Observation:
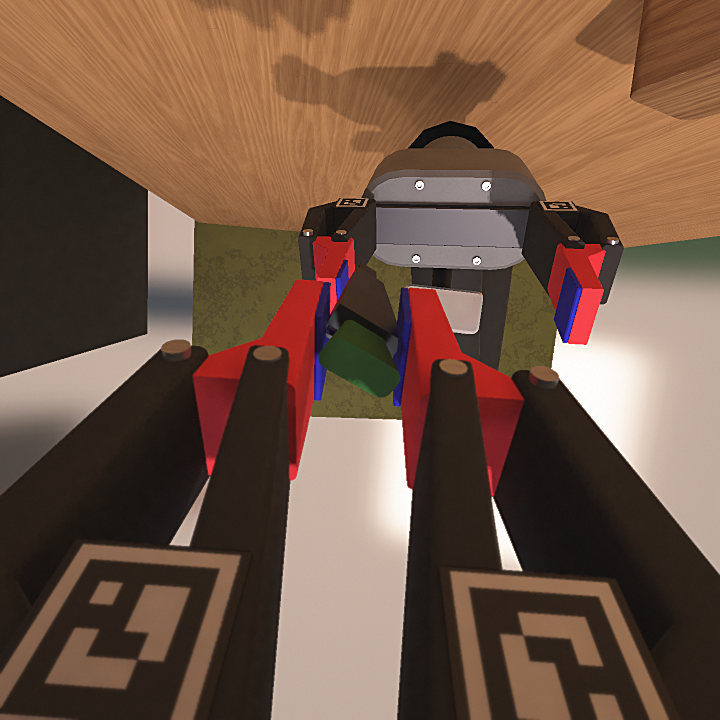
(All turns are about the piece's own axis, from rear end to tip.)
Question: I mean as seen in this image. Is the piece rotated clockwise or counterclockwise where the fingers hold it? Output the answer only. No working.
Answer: clockwise
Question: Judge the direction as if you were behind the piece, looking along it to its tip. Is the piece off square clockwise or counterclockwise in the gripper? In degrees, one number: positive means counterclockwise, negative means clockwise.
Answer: -29
